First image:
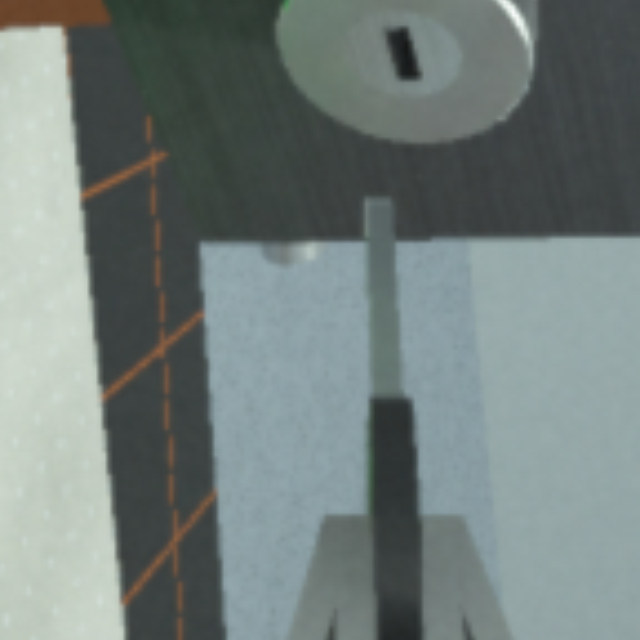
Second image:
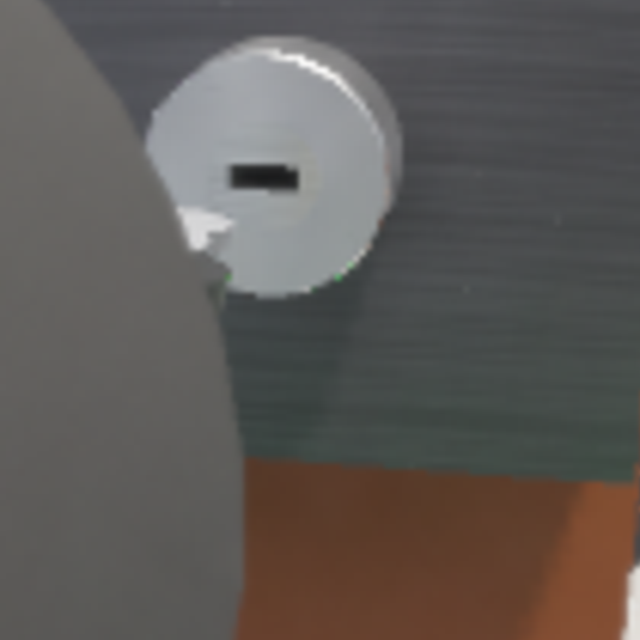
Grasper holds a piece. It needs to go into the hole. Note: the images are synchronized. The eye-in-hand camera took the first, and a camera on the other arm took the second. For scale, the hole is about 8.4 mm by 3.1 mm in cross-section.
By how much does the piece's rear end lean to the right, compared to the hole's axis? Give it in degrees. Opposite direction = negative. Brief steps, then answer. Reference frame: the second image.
Tip at (218, 228)
10 mm back along its center line: (193, 238)
If it were straight, that would be at (194, 255)
The difference has a component of 0.6 px to the left
At about 9.54 px/mm, that's 0.6 / 9.54 = 0.1 mm
Its rear end leans asin(0.1 / 10) = 1° that way, so its tip points to the right
Final answer: -1
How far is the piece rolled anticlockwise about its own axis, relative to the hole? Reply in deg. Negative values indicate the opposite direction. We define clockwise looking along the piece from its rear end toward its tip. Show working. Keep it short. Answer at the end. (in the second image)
Across its tip, its midline runs from (215, 240) to (221, 216)
Matched to the hole, that would run from (218, 240) to (218, 215)
So it's rolled about 14° clockwise
Final answer: -14
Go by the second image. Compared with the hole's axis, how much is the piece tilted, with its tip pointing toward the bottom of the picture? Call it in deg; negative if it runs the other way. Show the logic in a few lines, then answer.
Tip at (218, 228)
10 mm back along its center line: (193, 238)
If it were straight, that would be at (194, 255)
The difference has a component of 17.0 px toward the top of the picture
At about 9.51 px/mm, that's 17.0 / 9.51 = 1.8 mm
Its rear end leans asin(1.8 / 10) = 10° that way, so its tip points toward the bottom of the picture
Final answer: 10
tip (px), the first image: (377, 207)
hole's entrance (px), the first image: (402, 54)
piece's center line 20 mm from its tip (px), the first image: (385, 382)
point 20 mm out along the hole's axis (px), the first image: (380, 193)
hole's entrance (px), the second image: (263, 177)
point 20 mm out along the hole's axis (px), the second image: (223, 223)
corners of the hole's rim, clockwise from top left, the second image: (229, 163), (297, 166), (297, 191), (229, 188)
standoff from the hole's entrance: 21.9 mm
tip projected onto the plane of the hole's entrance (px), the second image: (262, 177)
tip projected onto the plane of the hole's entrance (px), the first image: (402, 53)
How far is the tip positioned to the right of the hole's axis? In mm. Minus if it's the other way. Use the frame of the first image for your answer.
0.0
